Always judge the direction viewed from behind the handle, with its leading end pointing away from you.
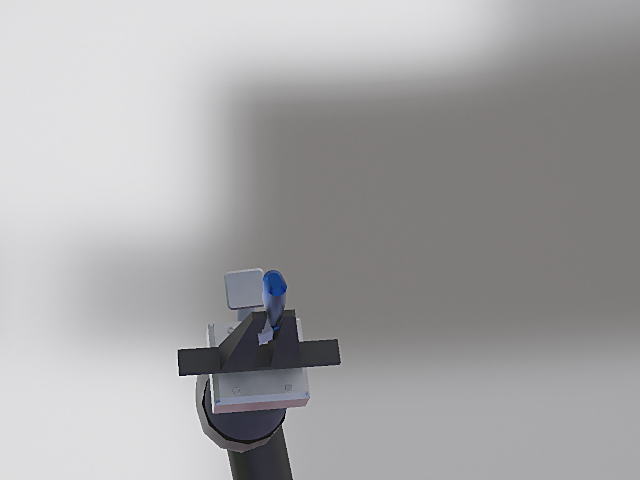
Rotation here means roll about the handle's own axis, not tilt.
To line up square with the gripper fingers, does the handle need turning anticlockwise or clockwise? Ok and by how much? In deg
anticlockwise, 20°
